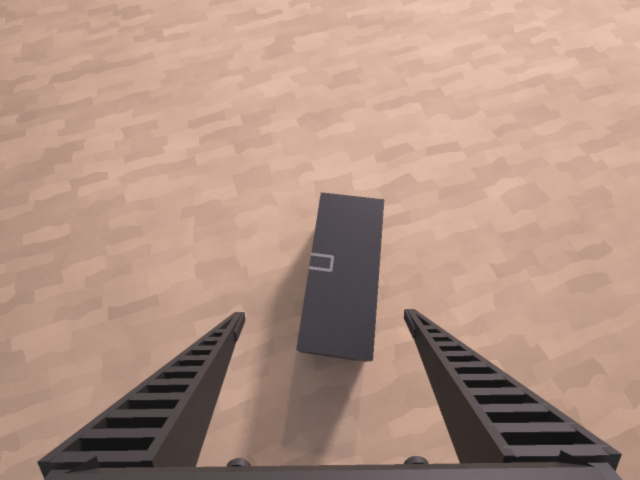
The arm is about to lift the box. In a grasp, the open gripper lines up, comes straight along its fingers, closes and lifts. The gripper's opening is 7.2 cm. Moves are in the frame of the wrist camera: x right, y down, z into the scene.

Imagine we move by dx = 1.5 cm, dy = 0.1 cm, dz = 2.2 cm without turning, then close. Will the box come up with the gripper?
No

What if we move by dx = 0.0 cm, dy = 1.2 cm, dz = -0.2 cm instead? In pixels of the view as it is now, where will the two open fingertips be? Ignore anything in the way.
(244, 344) and (404, 342)

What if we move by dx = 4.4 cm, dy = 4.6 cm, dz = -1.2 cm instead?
(344, 433) and (518, 431)

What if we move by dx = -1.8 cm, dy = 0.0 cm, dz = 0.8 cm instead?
(212, 312) and (362, 309)

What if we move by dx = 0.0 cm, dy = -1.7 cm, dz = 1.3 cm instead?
(251, 275) and (396, 272)
